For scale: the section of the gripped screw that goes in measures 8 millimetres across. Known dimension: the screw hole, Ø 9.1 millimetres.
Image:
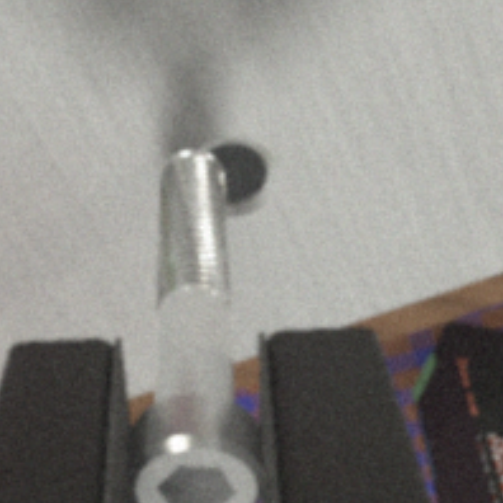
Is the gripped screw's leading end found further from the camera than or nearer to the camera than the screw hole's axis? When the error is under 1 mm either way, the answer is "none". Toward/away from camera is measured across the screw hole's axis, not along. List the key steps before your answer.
Tip at (191, 176), screw hole at (231, 178)
Gap along the axis ≈ 2.2 mm
Pushed straight in, it lands at (191, 167)
Its miss has a component of 13.4 px nearer to the camera
Scale that way ≈ 6.9 px/mm
Offset = 13.4 / 6.9 = 1.9 mm
So: Nearer

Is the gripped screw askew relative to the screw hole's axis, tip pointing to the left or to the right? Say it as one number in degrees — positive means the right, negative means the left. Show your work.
Tip at (191, 176)
50 mm back along its center line: (196, 478)
If it were straight, that would be at (196, 478)
The difference has a component of 0.0 px to the left
At about 11.1 px/mm, that's 0.0 / 11.1 = 0.0 mm
Its tail end leans asin(0.0 / 50) = 0° that way
So: 0

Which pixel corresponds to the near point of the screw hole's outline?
(230, 146)

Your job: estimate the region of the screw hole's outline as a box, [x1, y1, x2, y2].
[195, 146, 268, 208]

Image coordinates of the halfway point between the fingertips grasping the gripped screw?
(194, 410)

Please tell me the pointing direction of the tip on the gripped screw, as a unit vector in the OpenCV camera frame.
[0.05, -0.67, 0.74]
